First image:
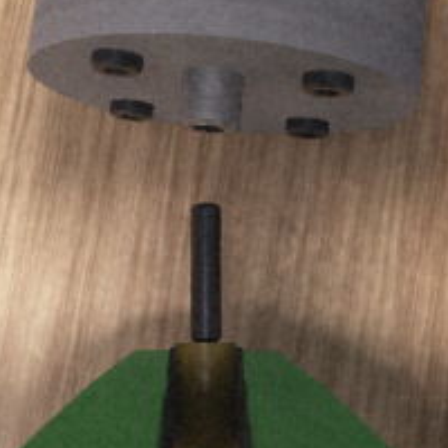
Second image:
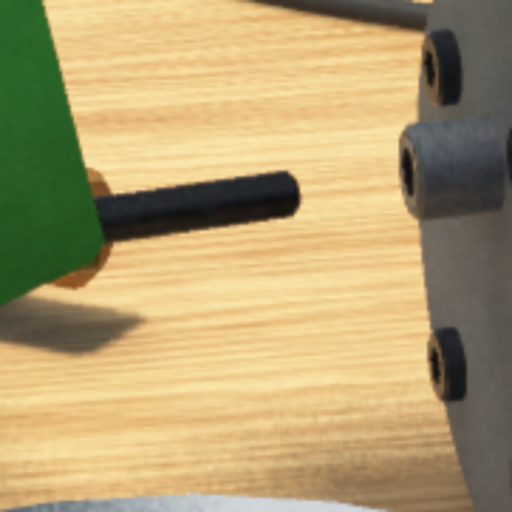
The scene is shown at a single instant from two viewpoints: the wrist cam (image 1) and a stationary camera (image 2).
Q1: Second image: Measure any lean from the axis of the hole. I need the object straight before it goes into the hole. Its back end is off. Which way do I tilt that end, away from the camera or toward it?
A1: Away from the camera.

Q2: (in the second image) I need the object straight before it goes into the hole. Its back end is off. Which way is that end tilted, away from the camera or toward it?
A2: Toward the camera.

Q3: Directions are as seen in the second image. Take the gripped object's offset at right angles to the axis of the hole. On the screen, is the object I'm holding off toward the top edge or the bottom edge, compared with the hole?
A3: bottom

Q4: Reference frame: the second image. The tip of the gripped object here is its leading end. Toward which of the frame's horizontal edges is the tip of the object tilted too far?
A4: Toward the top edge
